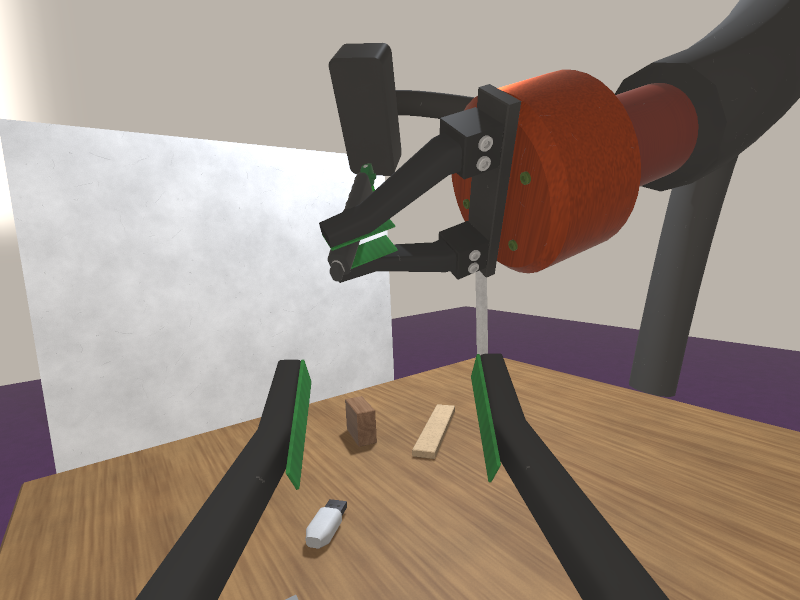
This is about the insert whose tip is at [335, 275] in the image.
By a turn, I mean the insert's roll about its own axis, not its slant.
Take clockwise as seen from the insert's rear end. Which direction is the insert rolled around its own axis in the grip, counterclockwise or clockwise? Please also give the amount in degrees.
8° clockwise
